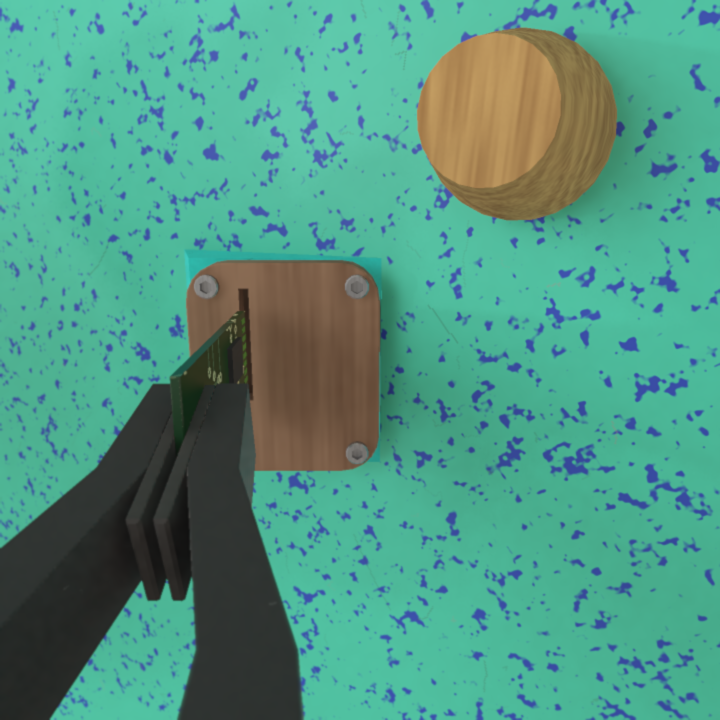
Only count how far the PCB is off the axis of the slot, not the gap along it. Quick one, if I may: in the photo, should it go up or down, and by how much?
Up, 4.1 mm
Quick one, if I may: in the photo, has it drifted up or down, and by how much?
Down, 4.1 mm
